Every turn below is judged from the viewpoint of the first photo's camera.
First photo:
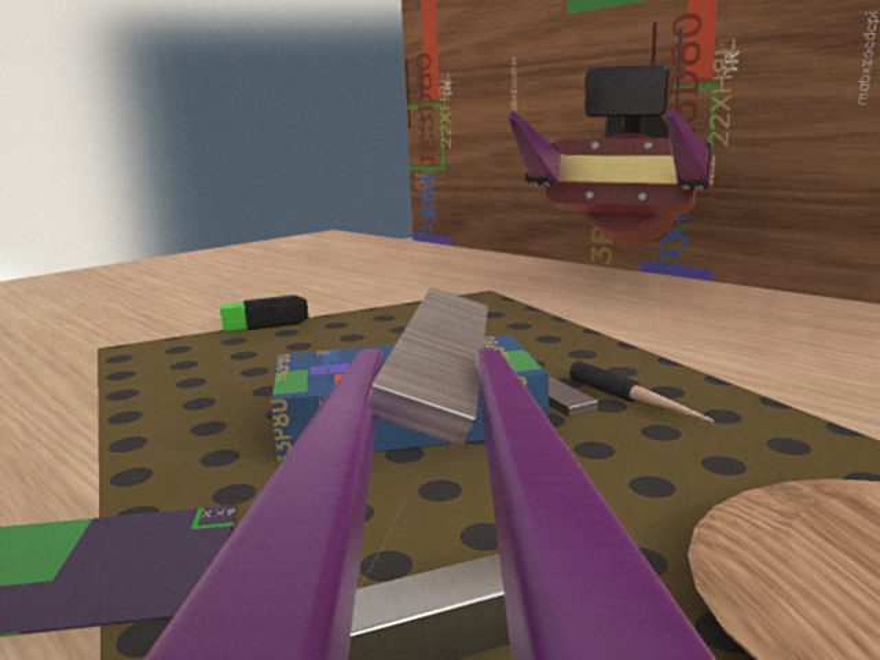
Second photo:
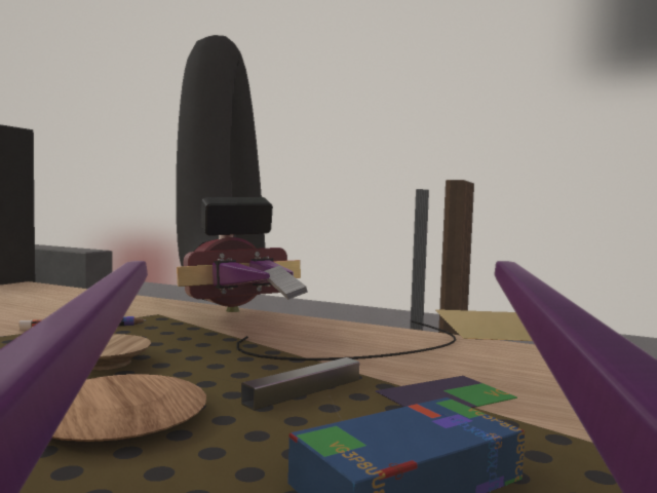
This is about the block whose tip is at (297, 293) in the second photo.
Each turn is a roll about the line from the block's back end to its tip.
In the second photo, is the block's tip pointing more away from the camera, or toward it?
Toward
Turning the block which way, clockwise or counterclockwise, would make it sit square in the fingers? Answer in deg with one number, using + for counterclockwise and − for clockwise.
+18
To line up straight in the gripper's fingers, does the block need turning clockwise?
No
